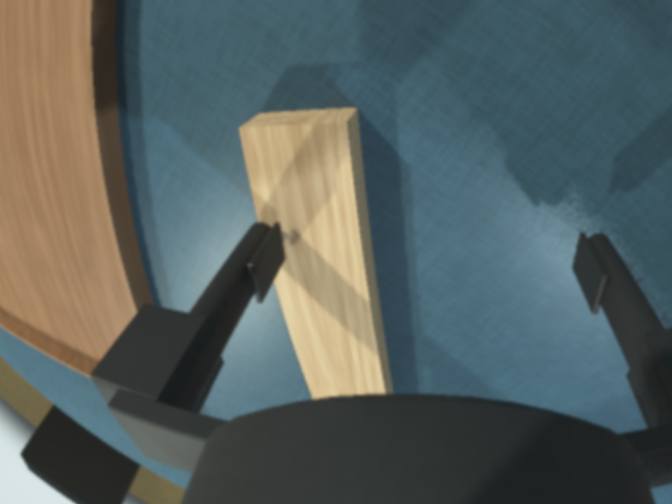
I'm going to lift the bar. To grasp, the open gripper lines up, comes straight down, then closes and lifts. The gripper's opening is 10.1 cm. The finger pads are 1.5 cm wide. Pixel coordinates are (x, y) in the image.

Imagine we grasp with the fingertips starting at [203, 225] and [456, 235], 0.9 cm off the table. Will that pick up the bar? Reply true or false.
true
